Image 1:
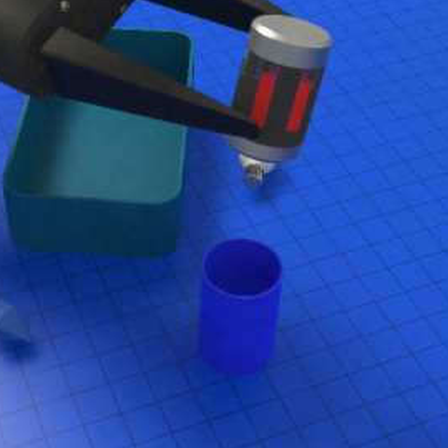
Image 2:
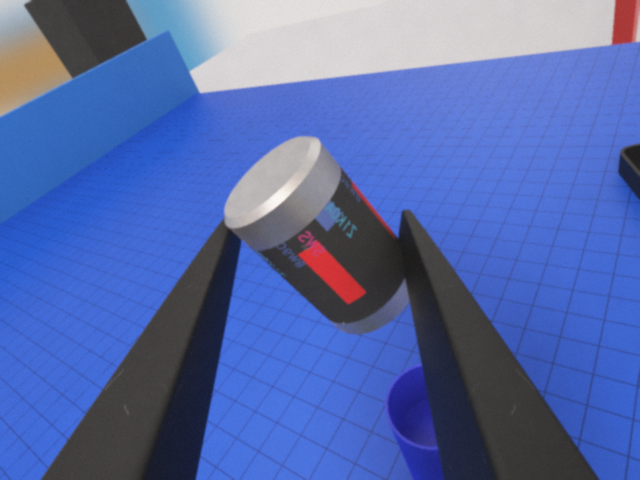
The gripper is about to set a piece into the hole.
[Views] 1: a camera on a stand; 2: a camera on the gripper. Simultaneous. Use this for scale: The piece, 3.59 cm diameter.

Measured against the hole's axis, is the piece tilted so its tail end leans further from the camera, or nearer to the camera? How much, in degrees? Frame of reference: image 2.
Further, 2°
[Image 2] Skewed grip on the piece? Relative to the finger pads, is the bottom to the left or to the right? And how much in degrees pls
Right, 37°
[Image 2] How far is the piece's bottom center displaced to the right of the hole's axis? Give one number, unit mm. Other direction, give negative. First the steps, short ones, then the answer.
Bottom at (375, 292), hole at (431, 402)
Gap along the axis ≈ 74.7 mm
Pushed straight in, it lands at (414, 405)
Its miss has a component of 16.5 px to the left
Scale that way ≈ 2.25 px/mm
Offset = 16.5 / 2.25 = 7.3 mm
Final answer: -7.3
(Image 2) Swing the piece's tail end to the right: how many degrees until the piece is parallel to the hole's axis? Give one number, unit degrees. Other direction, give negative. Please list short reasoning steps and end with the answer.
Bottom at (375, 292)
50 mm back along its center line: (283, 194)
If it were straight, that would be at (333, 171)
The difference has a component of 55.5 px to the left
At about 3.47 px/mm, that's 55.5 / 3.47 = 16.0 mm
Its tail end leans asin(16.0 / 50) = 19° that way, so its bottom points to the right
Final answer: 19
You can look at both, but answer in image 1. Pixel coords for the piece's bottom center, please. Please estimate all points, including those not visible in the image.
(261, 147)
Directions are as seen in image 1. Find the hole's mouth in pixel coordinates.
(242, 267)
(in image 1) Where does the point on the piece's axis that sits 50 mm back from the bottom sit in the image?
(289, 44)
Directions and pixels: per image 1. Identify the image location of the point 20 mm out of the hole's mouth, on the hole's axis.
(244, 239)
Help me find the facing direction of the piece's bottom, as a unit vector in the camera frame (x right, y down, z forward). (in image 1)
[-0.20, 0.86, 0.47]
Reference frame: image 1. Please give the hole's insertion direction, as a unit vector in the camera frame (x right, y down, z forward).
[0.00, 0.72, 0.69]
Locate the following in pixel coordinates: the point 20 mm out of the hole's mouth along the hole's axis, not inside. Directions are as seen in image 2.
(423, 377)
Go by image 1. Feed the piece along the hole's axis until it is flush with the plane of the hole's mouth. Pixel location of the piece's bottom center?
(250, 258)
